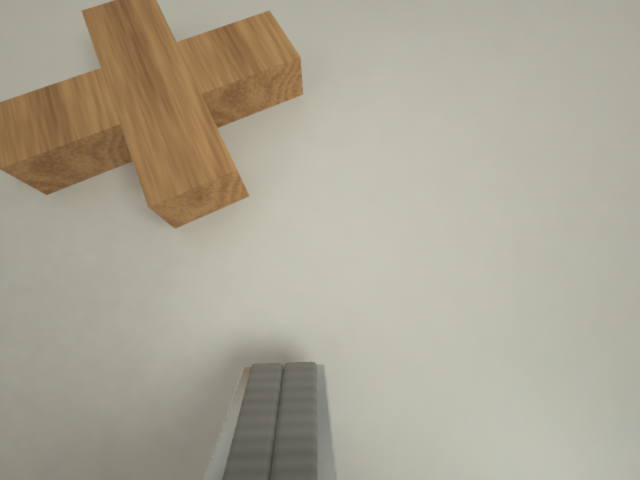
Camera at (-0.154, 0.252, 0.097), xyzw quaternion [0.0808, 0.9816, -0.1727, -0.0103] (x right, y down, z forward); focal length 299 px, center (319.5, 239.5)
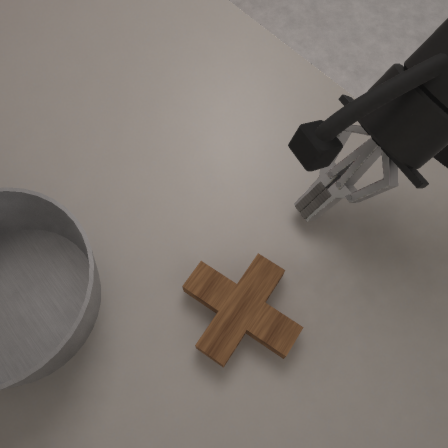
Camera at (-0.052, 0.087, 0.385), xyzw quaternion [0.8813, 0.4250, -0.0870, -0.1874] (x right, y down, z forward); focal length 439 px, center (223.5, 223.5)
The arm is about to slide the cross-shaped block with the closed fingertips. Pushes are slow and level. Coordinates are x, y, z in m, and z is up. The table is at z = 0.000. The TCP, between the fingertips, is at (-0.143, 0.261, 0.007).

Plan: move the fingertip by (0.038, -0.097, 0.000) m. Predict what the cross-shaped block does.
It slides, and turns clockwise by about 20° (seen from above).
